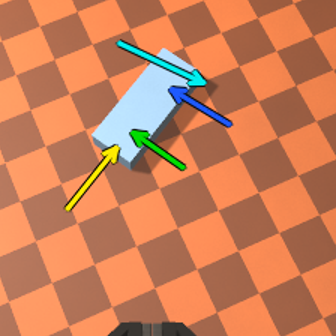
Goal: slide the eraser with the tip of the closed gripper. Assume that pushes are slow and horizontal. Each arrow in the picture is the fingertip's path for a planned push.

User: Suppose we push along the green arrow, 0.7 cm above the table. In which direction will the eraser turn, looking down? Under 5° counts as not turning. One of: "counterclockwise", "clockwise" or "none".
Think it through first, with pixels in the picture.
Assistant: The push goes from [183, 167] to [133, 132].
In the picture, it goes mostly left.
The center of mass is at [147, 108].
The push's line passes below the center of mass.
Pushing left, below the center of mass, turns it clockwise.
Answer: clockwise
